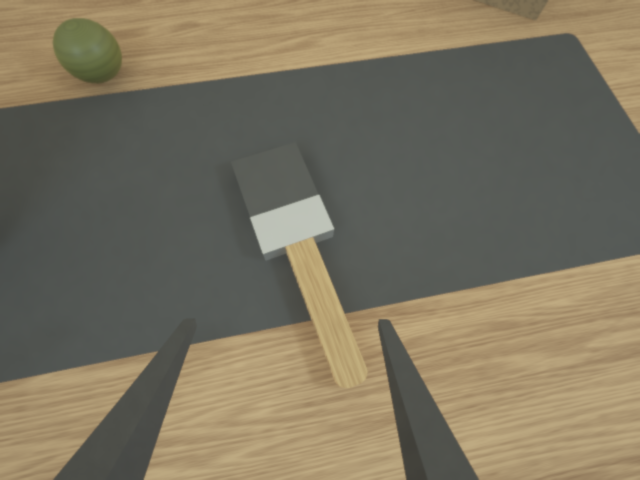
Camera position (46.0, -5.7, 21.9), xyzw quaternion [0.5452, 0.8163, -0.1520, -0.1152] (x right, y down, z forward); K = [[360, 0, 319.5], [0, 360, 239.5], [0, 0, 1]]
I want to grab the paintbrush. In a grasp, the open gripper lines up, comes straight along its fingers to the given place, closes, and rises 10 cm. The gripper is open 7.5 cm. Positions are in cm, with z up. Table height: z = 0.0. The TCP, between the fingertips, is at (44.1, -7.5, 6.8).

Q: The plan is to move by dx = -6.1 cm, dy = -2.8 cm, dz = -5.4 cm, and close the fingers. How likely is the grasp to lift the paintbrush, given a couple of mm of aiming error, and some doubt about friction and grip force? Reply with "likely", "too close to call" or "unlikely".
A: unlikely

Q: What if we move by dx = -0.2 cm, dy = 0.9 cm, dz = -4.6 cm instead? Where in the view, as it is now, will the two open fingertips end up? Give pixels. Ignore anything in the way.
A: (239, 339) and (381, 339)

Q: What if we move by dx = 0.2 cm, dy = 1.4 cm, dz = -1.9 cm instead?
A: (234, 344) and (398, 344)
